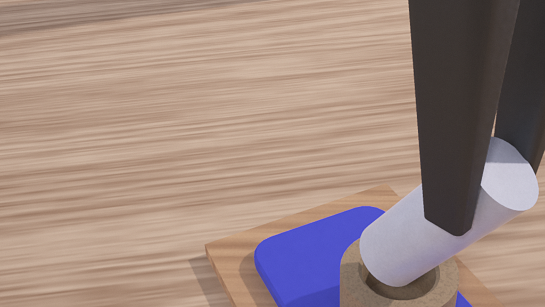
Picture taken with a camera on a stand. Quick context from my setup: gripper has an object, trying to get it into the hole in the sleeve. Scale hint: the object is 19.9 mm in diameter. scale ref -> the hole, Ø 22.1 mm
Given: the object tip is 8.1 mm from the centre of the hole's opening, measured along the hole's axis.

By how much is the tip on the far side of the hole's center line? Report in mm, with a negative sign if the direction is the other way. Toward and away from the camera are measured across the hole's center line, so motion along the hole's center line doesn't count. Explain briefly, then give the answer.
Tip at [389, 253], hole at [398, 269]
Gap along the axis ≈ 8.1 mm
Pushed straight in, it lands at [387, 273]
Its miss has a component of 4.9 px to the near side
Scale that way ≈ 2.43 px/mm
Offset = 4.9 / 2.43 = 2.0 mm
Final answer: -2.0
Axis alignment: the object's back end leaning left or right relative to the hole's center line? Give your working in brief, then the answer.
Tip at [389, 253]
30 mm back along its center line: [452, 208]
If it were straight, that would be at [394, 172]
The difference has a component of 60.7 px right
At about 3.92 px/mm, that's 60.7 / 3.92 = 15.5 mm
Its back end leans asin(15.5 / 30) = 31° that way, so its tip points left
Final answer: Right
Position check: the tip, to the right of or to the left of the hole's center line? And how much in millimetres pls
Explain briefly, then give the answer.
Tip at [389, 253], hole at [398, 269]
Gap along the axis ≈ 8.1 mm
Pushed straight in, it lands at [387, 273]
Its miss has a component of 10.7 px left
Scale that way ≈ 3.41 px/mm
Offset = 10.7 / 3.41 = 3.1 mm
Final answer: Left, 3.1 mm
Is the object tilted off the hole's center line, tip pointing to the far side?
Yes
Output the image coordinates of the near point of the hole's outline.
[397, 297]
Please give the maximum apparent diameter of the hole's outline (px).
75 px
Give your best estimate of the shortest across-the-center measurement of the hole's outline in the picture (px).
53 px
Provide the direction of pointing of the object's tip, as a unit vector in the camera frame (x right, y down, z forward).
[-0.42, 0.51, 0.75]
